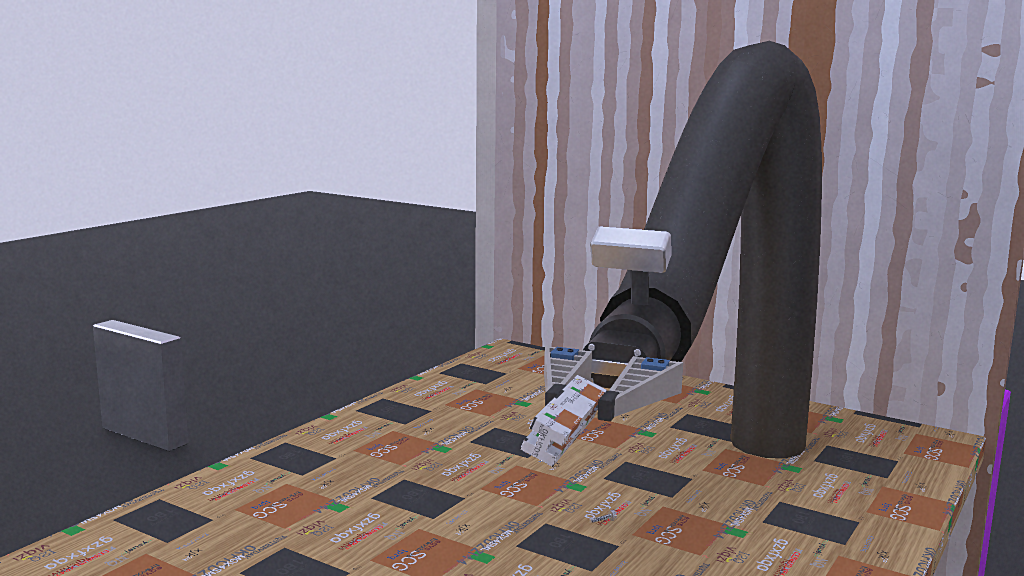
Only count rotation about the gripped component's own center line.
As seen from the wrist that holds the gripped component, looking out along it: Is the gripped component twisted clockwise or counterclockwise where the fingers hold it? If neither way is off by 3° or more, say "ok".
Counterclockwise
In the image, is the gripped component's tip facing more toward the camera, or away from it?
Toward
